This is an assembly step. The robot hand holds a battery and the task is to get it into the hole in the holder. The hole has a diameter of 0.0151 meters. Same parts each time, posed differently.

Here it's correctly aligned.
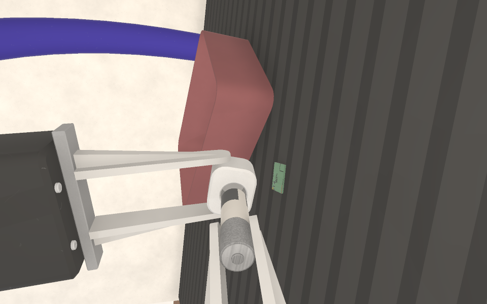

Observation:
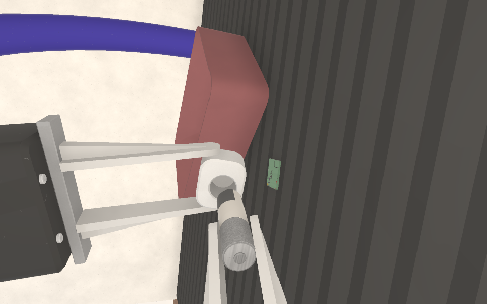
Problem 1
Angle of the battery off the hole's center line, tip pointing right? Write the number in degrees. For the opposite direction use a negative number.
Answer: -4
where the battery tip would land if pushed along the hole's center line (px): [229, 196]

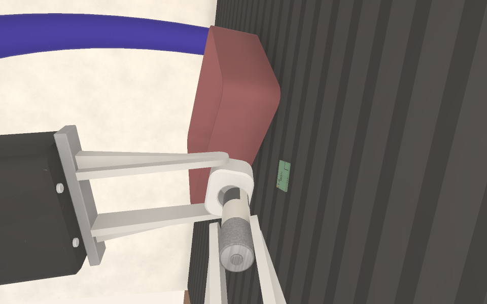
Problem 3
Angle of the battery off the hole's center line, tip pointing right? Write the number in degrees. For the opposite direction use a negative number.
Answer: -1
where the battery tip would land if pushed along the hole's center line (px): [236, 193]

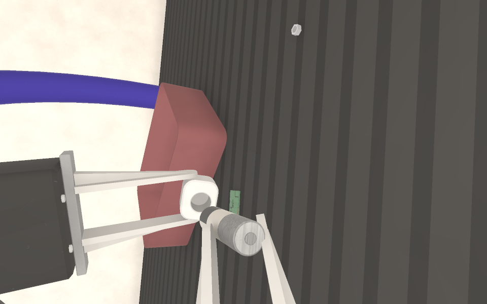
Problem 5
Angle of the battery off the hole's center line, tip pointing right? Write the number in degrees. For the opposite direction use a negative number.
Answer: -14
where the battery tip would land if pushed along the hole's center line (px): [202, 190]

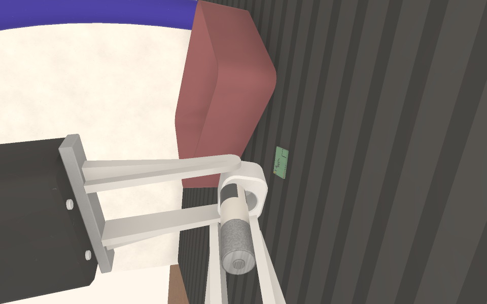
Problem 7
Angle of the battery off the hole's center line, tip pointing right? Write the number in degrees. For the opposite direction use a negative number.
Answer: 0
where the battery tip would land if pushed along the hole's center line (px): [232, 191]

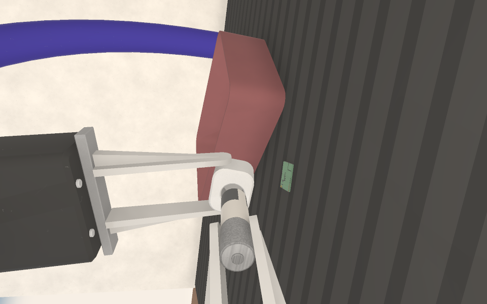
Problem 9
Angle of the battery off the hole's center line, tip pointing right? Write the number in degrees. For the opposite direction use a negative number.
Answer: -4
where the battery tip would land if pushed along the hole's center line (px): [235, 184]

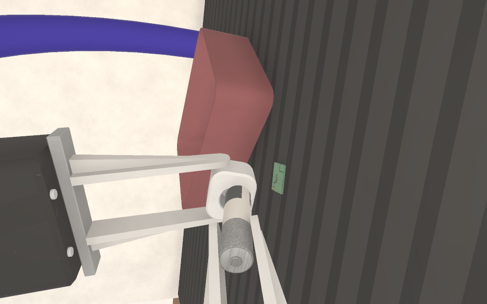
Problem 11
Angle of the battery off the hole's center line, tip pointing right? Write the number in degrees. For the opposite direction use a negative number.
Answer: 4
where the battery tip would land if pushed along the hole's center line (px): [237, 195]

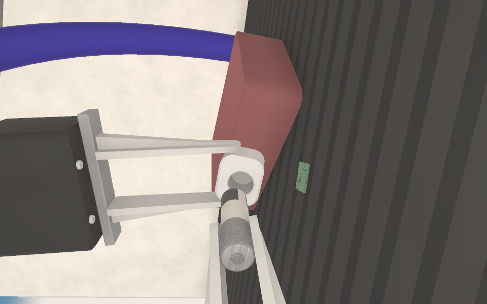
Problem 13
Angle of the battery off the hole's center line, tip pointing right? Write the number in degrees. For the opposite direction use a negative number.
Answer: -8
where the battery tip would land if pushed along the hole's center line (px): [235, 191]
